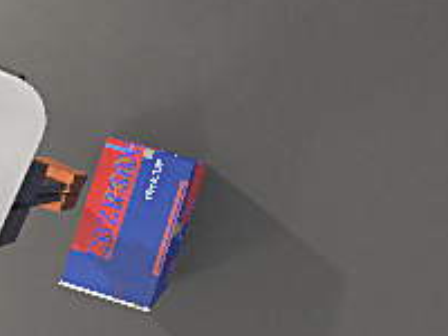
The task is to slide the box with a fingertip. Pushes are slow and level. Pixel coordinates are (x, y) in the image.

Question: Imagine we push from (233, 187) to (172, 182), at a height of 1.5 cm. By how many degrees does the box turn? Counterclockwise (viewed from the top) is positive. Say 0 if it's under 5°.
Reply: 25
